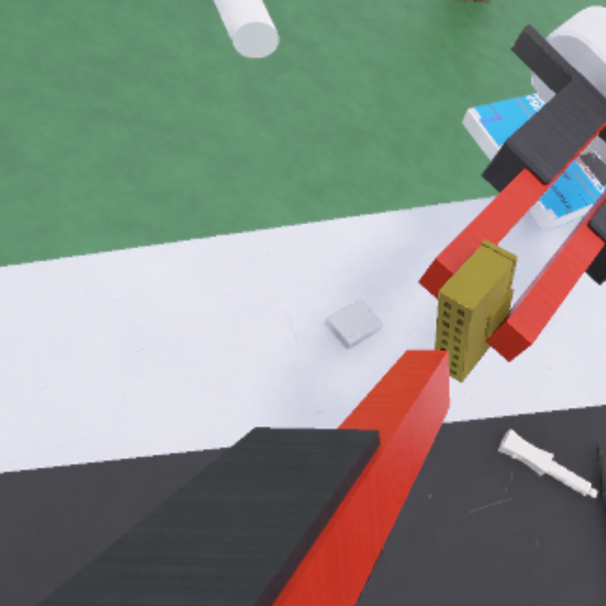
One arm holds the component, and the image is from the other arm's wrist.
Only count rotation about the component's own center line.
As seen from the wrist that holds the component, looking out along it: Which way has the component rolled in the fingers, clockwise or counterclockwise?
Clockwise
